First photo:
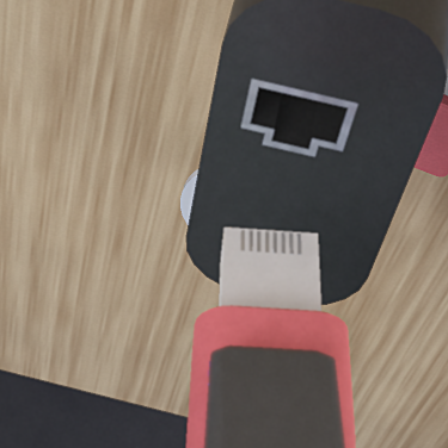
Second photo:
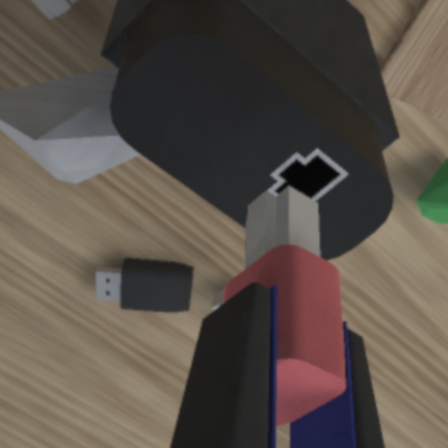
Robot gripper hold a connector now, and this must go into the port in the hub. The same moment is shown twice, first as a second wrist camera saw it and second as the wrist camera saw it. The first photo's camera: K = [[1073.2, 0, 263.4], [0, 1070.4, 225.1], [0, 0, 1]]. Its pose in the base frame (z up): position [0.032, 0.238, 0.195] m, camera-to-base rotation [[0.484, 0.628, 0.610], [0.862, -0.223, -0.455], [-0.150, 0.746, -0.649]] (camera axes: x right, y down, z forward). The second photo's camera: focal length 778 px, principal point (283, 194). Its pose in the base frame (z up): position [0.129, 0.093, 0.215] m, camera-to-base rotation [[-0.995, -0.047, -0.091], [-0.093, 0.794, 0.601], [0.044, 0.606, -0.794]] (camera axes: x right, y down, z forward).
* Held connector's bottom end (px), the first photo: (268, 247)
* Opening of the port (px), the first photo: (298, 115)
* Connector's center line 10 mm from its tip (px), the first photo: (268, 308)
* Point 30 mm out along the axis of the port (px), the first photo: (263, 297)
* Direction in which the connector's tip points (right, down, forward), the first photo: [0.00, -0.72, 0.69]
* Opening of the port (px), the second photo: (307, 182)
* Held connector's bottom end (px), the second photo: (281, 211)
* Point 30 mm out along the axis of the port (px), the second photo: (319, 290)
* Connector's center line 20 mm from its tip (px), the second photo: (281, 305)
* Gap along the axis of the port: 16.0 mm
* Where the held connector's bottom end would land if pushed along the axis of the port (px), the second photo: (278, 158)
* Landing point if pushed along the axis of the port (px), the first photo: (285, 157)
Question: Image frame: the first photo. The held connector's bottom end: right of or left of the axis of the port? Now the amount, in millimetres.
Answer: 0.6 mm left
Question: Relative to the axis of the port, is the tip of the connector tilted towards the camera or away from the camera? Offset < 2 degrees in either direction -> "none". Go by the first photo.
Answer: Away
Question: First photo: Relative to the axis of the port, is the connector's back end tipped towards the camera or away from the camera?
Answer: Towards
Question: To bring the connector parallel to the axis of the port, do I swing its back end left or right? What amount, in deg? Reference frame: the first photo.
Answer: 8 degrees left
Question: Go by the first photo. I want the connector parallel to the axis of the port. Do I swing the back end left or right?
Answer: Left
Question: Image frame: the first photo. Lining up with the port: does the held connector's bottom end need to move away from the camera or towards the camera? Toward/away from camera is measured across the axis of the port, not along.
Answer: Towards
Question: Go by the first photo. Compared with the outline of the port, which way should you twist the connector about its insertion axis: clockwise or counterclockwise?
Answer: Twist it clockwise.
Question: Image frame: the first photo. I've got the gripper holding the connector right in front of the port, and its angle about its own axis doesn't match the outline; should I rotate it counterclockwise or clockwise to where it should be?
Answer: Rotate it 5° clockwise.
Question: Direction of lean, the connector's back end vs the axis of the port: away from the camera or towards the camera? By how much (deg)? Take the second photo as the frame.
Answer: 9 degrees away
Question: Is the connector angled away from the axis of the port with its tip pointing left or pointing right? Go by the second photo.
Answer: Right
